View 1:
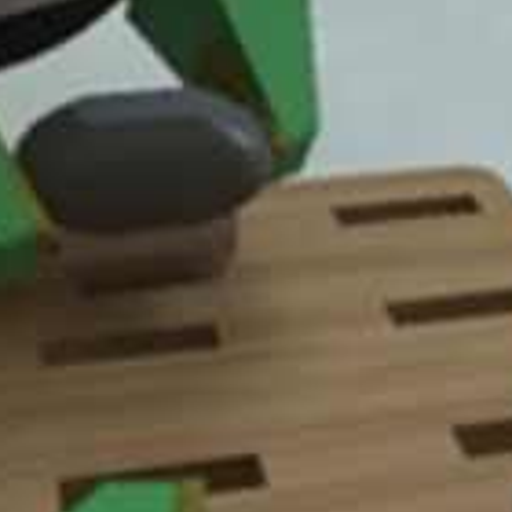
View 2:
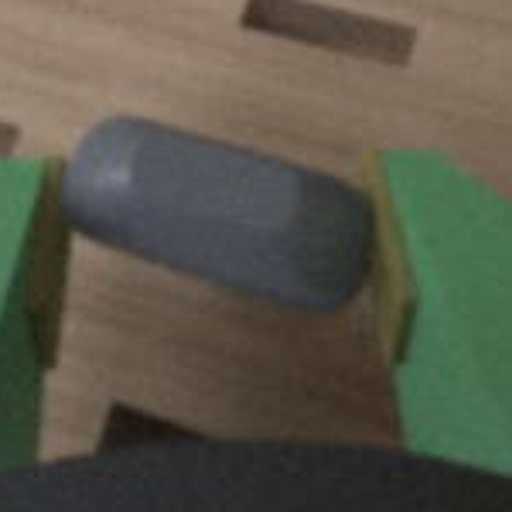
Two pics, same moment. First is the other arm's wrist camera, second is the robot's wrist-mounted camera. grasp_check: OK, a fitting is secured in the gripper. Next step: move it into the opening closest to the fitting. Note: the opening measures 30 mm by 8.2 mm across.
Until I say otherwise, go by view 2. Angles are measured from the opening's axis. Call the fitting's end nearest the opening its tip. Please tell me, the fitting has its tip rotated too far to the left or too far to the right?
Too far to the left.

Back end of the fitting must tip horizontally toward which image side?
Left

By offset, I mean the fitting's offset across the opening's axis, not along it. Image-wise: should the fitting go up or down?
Up

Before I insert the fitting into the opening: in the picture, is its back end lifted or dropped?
Lifted

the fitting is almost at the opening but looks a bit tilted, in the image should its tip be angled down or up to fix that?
its tip should be angled up.

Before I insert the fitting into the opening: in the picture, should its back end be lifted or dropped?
Dropped

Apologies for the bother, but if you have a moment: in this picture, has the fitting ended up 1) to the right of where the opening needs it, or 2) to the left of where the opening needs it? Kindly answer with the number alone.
2

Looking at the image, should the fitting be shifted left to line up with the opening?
No

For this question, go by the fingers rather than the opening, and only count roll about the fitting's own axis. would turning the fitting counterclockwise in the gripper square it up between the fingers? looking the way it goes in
yes
